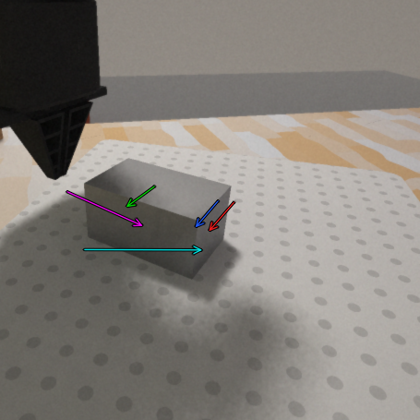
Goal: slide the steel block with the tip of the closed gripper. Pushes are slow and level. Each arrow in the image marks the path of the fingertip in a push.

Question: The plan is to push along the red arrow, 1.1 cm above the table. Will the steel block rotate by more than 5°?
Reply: Yes
